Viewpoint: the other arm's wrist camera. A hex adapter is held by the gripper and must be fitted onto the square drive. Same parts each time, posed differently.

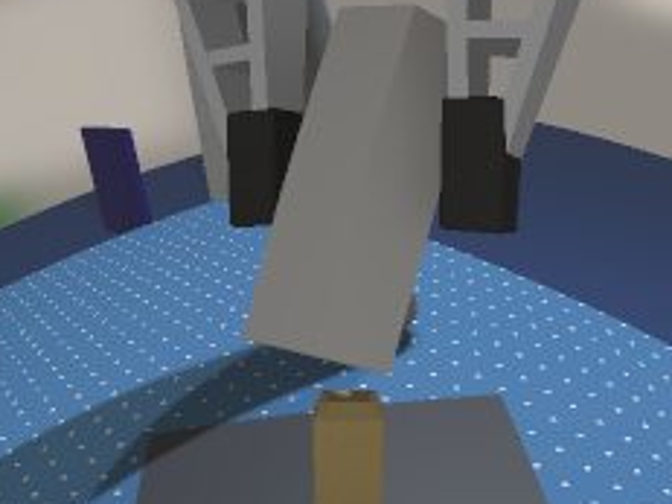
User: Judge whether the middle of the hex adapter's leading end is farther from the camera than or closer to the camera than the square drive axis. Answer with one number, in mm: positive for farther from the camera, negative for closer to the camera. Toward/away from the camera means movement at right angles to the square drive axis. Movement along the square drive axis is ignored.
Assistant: 0.5
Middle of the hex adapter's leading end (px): [317, 356]
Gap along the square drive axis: 5.6 mm

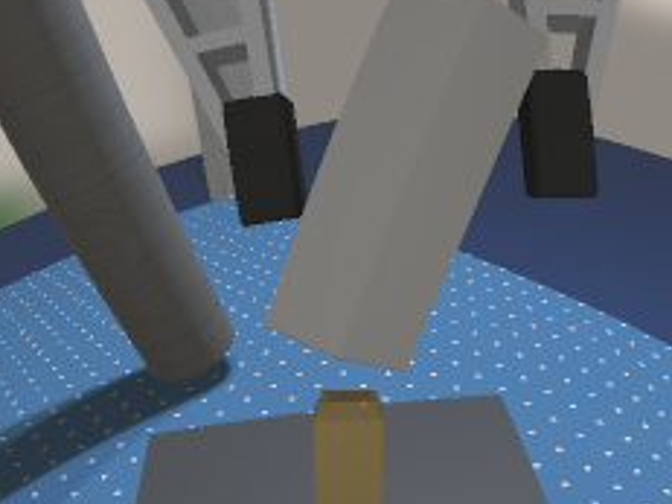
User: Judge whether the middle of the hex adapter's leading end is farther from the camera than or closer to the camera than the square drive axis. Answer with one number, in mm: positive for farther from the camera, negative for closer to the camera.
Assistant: 1.8
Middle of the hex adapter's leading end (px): [334, 338]
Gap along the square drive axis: 7.7 mm

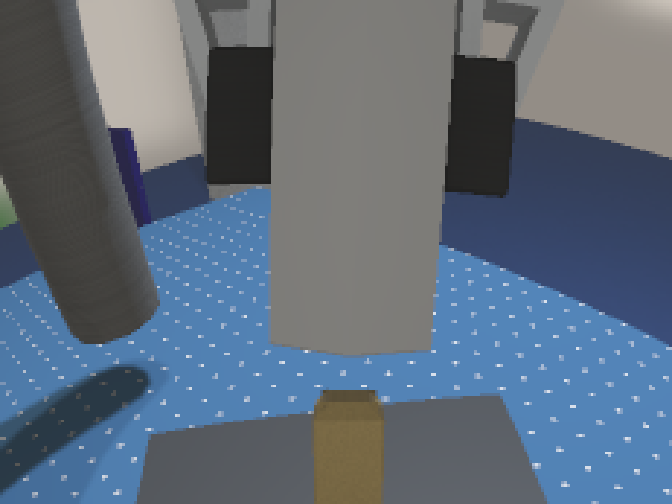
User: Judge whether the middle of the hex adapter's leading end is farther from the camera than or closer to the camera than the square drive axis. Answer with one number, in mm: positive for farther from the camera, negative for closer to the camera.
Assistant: -4.1
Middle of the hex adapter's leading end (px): [349, 336]
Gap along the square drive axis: 9.2 mm

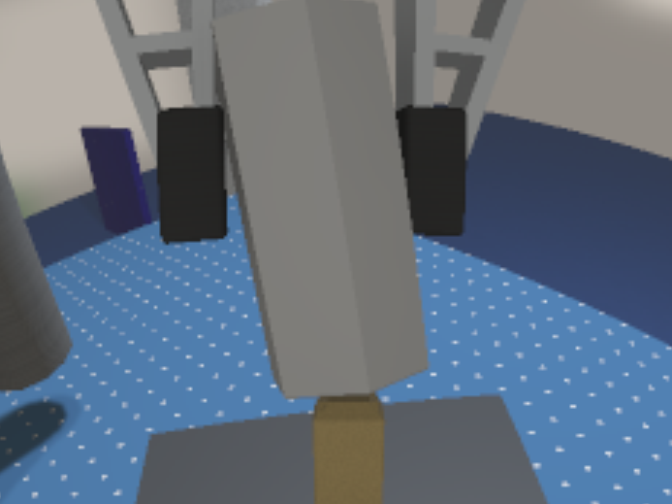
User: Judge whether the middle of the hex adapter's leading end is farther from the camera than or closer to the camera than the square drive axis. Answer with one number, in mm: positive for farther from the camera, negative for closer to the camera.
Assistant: 0.0
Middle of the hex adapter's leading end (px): [348, 374]
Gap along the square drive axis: 3.2 mm

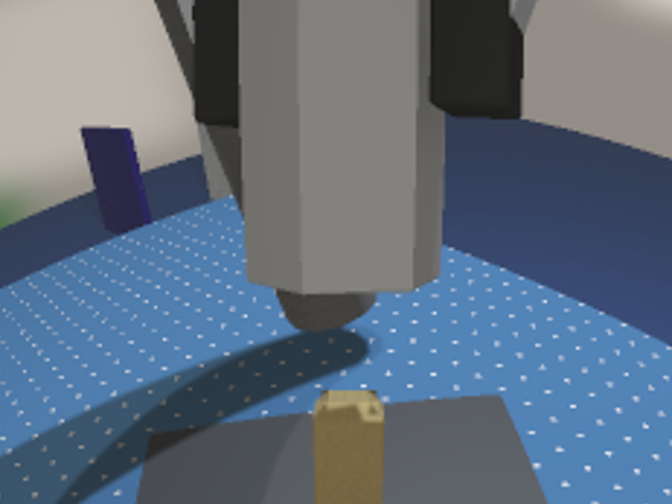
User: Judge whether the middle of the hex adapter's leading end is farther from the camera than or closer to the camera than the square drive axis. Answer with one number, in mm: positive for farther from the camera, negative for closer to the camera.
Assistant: -10.4
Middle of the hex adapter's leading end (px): [345, 278]
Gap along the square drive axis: 17.4 mm

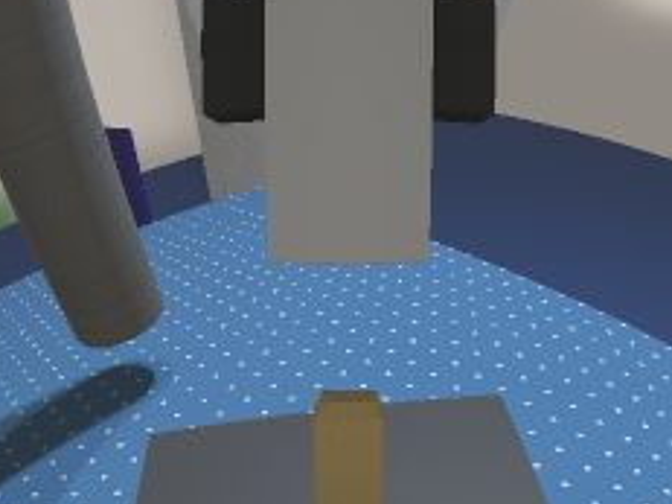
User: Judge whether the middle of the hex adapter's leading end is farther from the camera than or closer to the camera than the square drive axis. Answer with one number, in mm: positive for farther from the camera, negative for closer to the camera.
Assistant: 0.0
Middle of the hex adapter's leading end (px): [348, 258]
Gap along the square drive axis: 18.9 mm

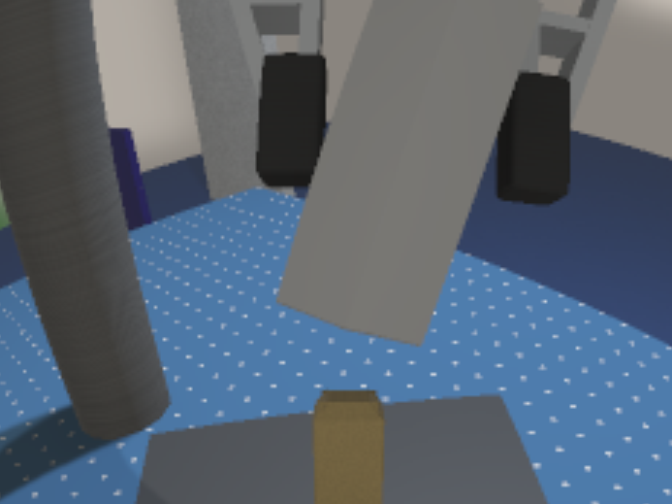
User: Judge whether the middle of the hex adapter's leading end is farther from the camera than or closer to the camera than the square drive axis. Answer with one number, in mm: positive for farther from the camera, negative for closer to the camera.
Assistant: 1.5
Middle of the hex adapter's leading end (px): [351, 318]
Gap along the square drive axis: 10.6 mm

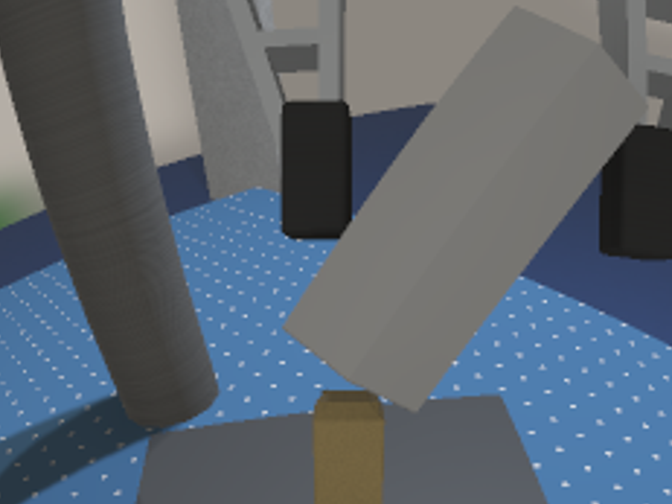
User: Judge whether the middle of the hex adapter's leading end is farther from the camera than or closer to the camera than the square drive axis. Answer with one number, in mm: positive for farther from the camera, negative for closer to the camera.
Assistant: -4.3
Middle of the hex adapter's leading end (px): [351, 362]
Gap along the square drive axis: 5.9 mm
